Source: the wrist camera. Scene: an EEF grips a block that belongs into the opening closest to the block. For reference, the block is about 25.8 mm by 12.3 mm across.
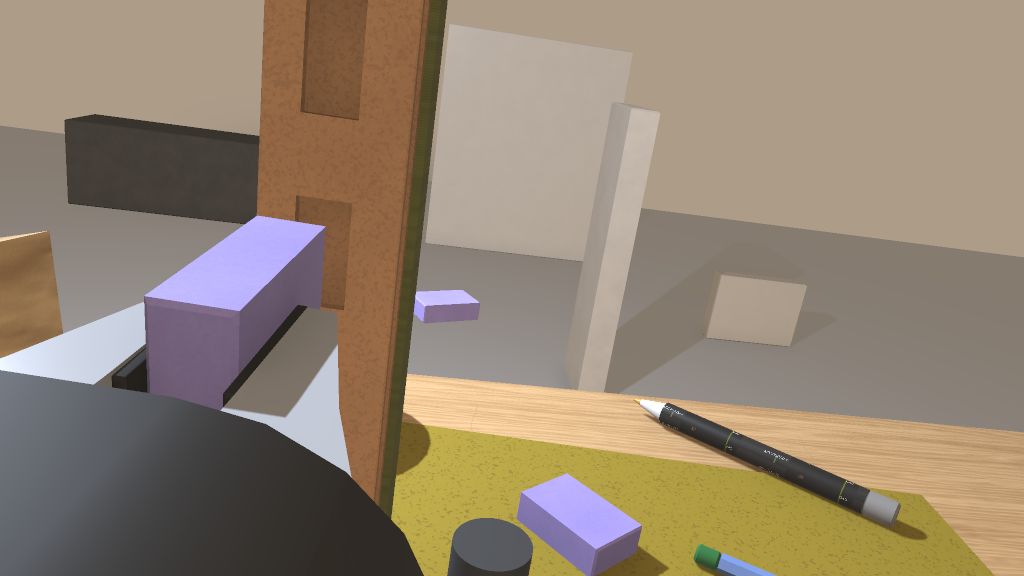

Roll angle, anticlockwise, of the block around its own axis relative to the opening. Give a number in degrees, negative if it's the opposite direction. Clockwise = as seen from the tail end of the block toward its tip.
-1
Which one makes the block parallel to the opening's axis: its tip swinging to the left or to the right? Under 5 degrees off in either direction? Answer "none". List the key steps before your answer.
Tip at [290, 285]
30 mm back along its center line: [222, 358]
If it were straight, that would be at [226, 347]
The difference has a component of 5.6 px to the left
At about 6.77 px/mm, that's 5.6 / 6.77 = 0.8 mm
Its tail end leans asin(0.8 / 30) = 2° that way, so its tip points to the right
Answer: none
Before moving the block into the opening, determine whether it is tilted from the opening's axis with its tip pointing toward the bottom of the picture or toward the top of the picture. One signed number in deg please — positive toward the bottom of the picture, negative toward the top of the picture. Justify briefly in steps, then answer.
Tip at [290, 285]
30 mm back along its center line: [222, 358]
If it were straight, that would be at [226, 347]
The difference has a component of 11.5 px toward the bottom of the picture
At about 6.35 px/mm, that's 11.5 / 6.35 = 1.8 mm
Its tail end leans asin(1.8 / 30) = 3° that way, so its tip points toward the top of the picture
Answer: -3
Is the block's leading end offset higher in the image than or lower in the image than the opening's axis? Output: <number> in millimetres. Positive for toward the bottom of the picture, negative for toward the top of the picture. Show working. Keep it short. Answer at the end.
Tip at [290, 285], opening at [320, 254]
Gap along the axis ≈ 35.7 mm
Pushed straight in, it lands at [337, 239]
Its miss has a component of 14.3 px toward the top of the picture
Scale that way ≈ 4.14 px/mm
Offset = 14.3 / 4.14 = 3.5 mm
Answer: -3.5
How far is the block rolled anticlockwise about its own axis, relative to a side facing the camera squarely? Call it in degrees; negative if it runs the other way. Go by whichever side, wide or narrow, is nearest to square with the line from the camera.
36
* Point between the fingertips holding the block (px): [260, 321]
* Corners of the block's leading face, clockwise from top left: [263, 219], [322, 228], [315, 348], [259, 339]
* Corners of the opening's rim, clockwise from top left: [296, 195], [352, 203], [344, 310], [290, 302]
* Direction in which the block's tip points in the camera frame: [0.04, -0.36, 0.93]
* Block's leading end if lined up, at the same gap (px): [269, 303]
